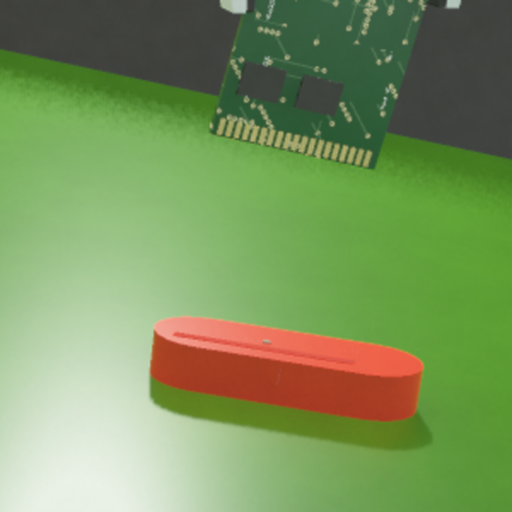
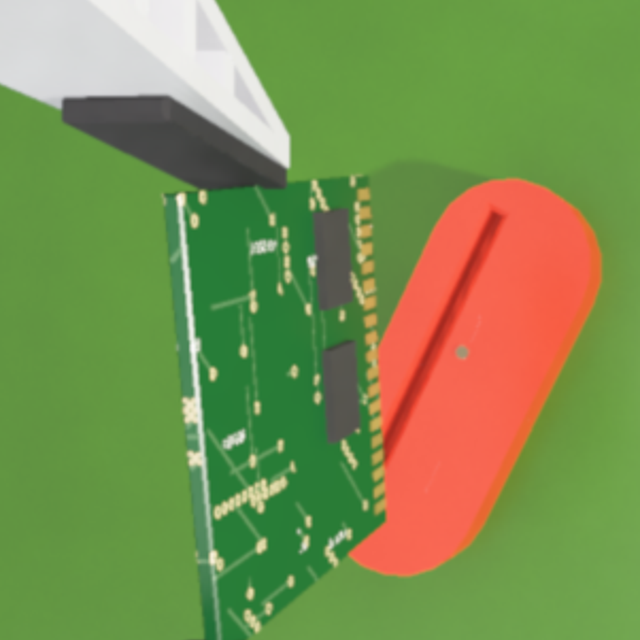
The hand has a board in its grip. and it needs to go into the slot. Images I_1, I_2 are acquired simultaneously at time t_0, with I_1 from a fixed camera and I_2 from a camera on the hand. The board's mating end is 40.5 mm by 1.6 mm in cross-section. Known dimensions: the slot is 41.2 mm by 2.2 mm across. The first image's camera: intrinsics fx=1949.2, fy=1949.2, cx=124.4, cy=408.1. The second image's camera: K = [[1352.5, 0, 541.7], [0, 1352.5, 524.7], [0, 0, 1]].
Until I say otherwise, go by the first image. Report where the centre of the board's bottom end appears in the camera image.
[292, 151]
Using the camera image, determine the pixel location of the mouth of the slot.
[264, 348]
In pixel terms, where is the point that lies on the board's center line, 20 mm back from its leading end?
[318, 65]
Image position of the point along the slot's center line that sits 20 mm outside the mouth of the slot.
[275, 264]
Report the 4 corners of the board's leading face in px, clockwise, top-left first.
[209, 132], [371, 168], [373, 170], [211, 134]
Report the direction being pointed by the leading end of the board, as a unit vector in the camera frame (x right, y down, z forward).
[-0.26, 0.92, 0.31]
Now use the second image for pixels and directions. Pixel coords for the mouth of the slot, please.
[435, 338]
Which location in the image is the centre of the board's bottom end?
[372, 354]
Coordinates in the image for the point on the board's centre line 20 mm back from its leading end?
[307, 385]
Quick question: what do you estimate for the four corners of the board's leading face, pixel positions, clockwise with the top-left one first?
[356, 176], [369, 176], [387, 520], [374, 519]
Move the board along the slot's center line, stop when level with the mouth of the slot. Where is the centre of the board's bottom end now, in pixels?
[466, 354]
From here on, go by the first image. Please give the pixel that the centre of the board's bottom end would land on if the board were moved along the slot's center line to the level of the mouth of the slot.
[267, 342]
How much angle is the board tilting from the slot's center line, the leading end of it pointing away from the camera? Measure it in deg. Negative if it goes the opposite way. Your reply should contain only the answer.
-2
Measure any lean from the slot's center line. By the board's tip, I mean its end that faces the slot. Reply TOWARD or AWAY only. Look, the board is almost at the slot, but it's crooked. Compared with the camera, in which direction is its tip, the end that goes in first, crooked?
TOWARD
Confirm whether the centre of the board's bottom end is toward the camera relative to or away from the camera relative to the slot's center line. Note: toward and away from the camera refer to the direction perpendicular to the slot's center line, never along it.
away
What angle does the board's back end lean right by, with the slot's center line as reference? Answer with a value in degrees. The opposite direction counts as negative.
9
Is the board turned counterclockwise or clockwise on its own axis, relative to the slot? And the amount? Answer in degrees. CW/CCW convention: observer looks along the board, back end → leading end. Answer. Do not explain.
counterclockwise, 26 deg
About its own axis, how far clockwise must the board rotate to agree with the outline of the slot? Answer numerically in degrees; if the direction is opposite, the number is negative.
26
